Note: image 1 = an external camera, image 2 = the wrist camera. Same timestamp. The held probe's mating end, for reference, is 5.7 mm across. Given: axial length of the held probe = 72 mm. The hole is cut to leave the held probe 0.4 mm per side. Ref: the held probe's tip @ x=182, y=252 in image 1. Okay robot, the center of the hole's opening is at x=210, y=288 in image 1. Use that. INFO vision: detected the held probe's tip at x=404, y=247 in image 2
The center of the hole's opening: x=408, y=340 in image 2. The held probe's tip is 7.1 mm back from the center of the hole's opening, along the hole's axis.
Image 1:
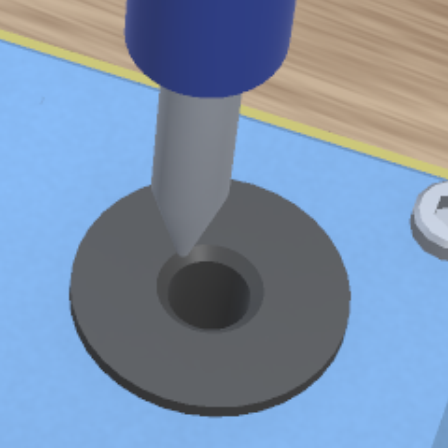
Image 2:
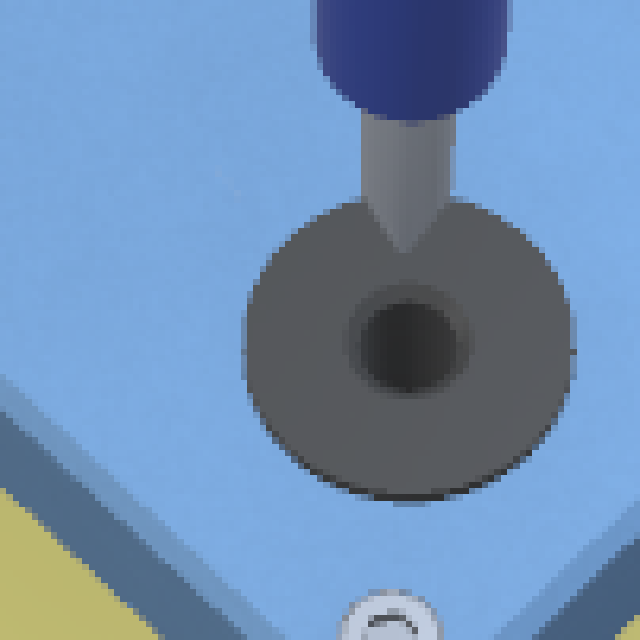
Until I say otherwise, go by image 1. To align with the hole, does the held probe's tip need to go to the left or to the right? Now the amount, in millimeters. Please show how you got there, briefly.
Leading end at x=182, y=252, hole at x=210, y=288
Gap along the axis ≈ 7.1 mm
Pushed straight in, it lands at x=174, y=304
Its miss has a component of 32.4 px to the left
Scale that way ≈ 13.0 px/mm
Offset = 32.4 / 13.0 = 2.5 mm
Final answer: 2.5 mm right
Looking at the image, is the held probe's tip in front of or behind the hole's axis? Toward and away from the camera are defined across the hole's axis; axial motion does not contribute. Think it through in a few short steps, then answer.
Image 1: leading end at x=182, y=252, hole at x=210, y=288
Image 2: leading end at x=404, y=247, hole at x=408, y=340
Let g be the gap along the axis, d the offset away from image 1's camera, and s the offset to the right in image 1
s ≈ -2.5 mm
In image 1 it looks 2.3 mm out along the axis: 0.57 g + 0.82 d + 0.01 s = 2.3
In image 2 it looks 5.9 mm out along the axis: 0.43 g - 0.49 d - 0.76 s = 5.9
Solving: g = 7.0 mm, d = -2.0 mm
Final answer: in front
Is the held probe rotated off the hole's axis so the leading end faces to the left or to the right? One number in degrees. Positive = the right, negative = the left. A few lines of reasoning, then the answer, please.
Leading end at x=182, y=252
20 mm back along its center line: x=201, y=85
If it were straight, that would be at x=209, y=86
The difference has a component of 7.9 px to the left
At about 14.64 px/mm, that's 7.9 / 14.64 = 0.5 mm
Its rear end leans asin(0.5 / 20) = 1° that way, so its leading end points to the right
Final answer: +1
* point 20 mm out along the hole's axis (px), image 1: x=237, y=131
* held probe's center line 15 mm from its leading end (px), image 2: x=408, y=129
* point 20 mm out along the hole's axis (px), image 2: x=409, y=198
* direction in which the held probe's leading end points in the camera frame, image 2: [-0.03, 0.39, 0.92]
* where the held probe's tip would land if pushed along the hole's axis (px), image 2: x=403, y=296
